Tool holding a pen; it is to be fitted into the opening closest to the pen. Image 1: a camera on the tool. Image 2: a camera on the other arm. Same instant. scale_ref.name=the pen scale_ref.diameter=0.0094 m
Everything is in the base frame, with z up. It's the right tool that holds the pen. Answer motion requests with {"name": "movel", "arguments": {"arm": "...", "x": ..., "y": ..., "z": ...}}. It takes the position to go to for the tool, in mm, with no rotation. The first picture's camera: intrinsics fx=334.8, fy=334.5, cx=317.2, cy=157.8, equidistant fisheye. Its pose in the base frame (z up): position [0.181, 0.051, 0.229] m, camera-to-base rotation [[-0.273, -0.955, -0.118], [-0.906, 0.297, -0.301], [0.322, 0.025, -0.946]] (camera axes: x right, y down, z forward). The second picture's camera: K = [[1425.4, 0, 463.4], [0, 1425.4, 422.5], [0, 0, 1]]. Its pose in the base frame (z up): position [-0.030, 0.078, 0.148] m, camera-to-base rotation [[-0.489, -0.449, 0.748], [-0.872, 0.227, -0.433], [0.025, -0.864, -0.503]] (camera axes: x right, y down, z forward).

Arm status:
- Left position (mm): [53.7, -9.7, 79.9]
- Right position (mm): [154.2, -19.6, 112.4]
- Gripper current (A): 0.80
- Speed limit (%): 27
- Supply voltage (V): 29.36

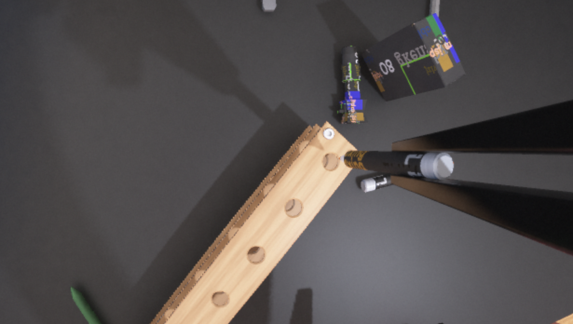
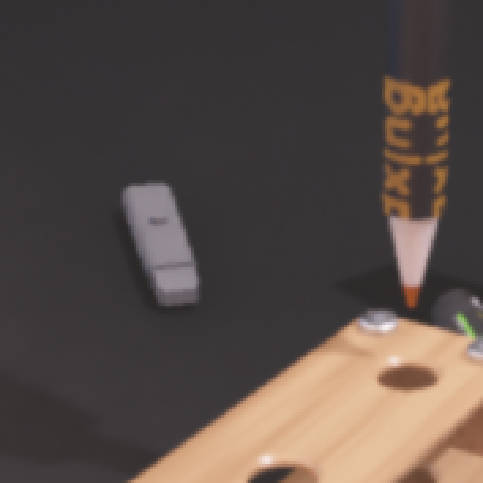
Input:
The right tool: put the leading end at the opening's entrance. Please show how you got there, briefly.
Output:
Now at [154.2, -19.6, 112.4]
Move by [-1.8, 1.6, -11.1]
x: 154.2 - 1.8 = 152.4
y: -19.6 + 1.6 = -18.0
z: 112.4 - 11.1 = 101.3
=> {"name": "movel", "arguments": {"arm": "right", "x": 152.4, "y": -18.0, "z": 101.3}}

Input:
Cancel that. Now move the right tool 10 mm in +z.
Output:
{"name": "movel", "arguments": {"arm": "right", "x": 154.2, "y": -19.6, "z": 122.4}}
